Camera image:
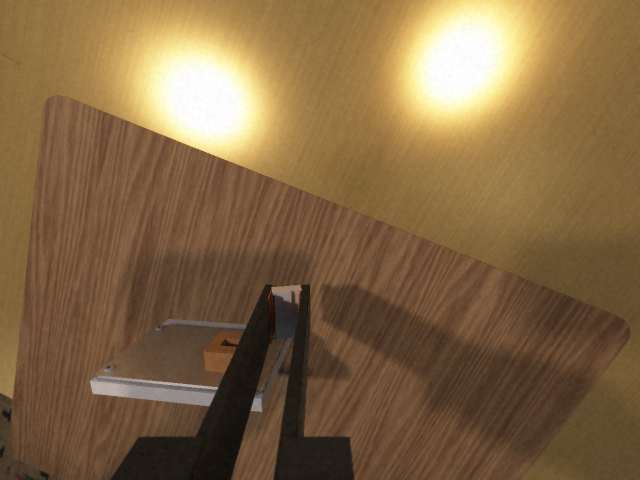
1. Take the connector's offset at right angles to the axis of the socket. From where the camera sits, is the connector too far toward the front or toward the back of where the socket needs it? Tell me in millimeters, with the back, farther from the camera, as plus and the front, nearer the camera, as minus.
-11 mm

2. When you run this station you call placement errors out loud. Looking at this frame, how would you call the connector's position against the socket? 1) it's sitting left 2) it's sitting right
2

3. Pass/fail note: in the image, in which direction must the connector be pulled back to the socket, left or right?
Left

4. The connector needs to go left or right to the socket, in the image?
Left

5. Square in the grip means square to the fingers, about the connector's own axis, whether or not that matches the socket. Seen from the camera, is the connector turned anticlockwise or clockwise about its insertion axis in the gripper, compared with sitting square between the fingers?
Anticlockwise

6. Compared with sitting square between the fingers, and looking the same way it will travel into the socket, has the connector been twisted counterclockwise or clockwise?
counterclockwise

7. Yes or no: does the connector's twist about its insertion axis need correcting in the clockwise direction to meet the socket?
Yes

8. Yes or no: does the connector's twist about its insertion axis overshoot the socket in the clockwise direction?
No
